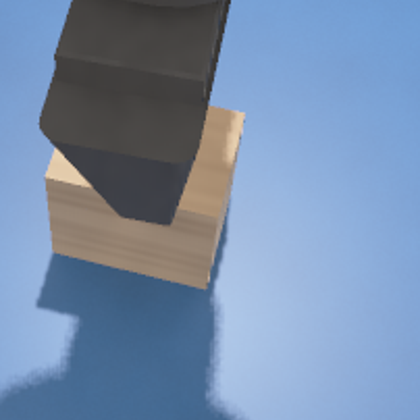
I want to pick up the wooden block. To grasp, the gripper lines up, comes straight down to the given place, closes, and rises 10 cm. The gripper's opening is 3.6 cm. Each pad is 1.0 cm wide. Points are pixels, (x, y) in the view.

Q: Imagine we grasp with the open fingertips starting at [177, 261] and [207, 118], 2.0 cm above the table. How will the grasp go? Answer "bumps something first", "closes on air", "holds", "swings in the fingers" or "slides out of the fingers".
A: holds
